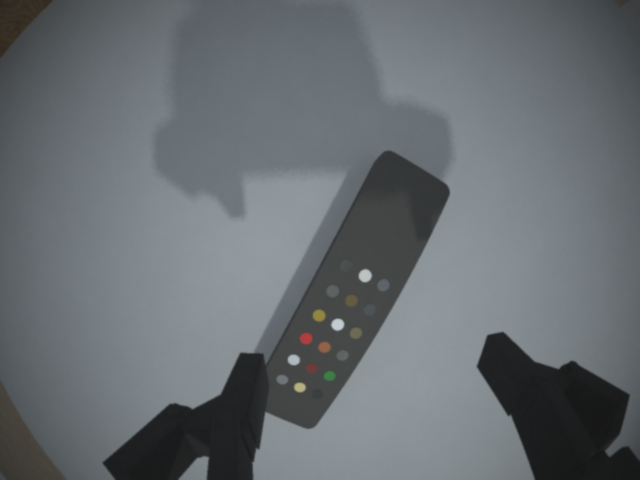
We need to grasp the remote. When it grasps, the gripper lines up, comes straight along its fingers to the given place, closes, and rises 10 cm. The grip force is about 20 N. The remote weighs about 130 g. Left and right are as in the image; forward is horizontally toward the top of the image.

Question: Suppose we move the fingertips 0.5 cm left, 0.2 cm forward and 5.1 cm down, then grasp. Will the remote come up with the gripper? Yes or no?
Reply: No

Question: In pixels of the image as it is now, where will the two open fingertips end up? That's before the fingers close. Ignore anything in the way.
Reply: (272, 320) and (427, 312)

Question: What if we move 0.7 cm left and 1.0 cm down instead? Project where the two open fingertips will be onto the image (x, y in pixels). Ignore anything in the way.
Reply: (254, 358) and (457, 344)

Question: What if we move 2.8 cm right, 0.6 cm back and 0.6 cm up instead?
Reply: (344, 394) and (535, 359)

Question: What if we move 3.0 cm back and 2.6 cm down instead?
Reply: (279, 398) and (446, 384)

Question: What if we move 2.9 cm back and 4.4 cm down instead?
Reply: (283, 378) and (433, 367)
